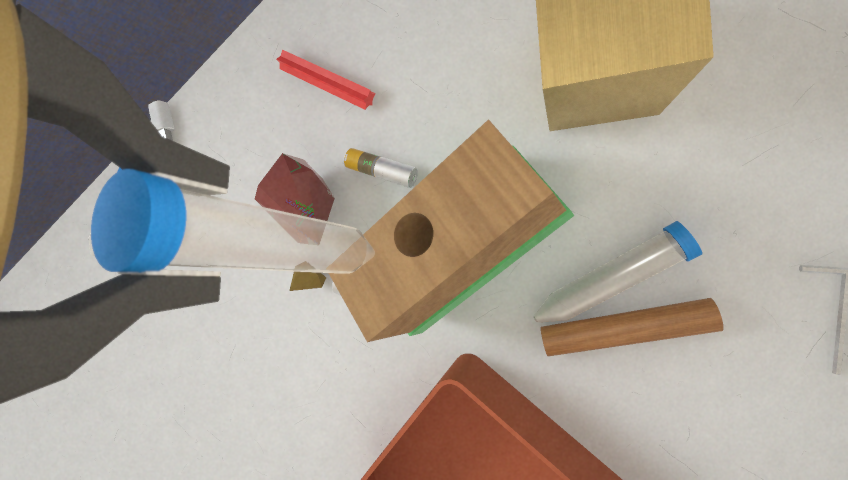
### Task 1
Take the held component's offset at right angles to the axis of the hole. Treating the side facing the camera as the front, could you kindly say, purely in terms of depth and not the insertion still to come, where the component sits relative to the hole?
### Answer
Behind it

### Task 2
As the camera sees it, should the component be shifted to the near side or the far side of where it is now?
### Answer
the near side

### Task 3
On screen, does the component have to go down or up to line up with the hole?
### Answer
Up

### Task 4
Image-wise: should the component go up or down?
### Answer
Up
